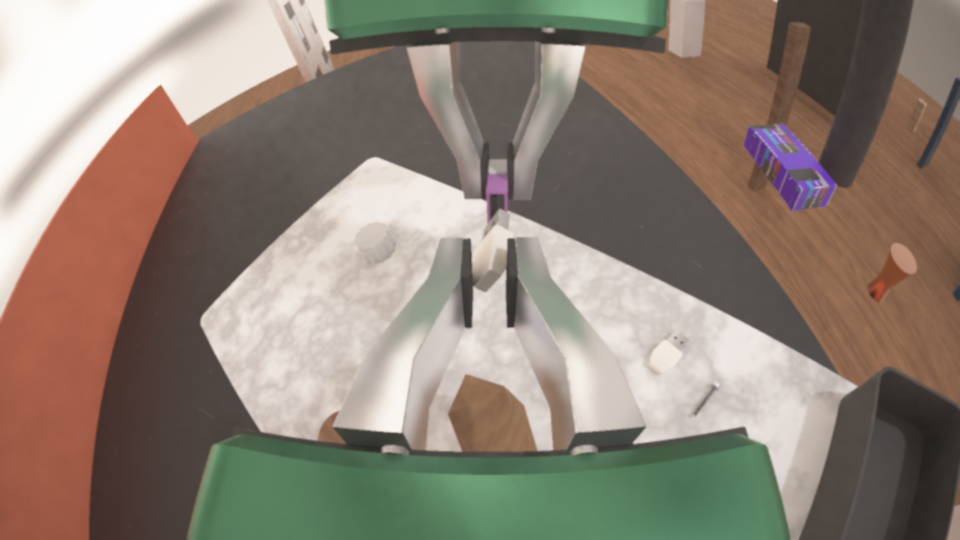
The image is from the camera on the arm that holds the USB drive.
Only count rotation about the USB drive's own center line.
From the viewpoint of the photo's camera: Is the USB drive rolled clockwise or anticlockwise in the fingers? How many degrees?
30.7° clockwise
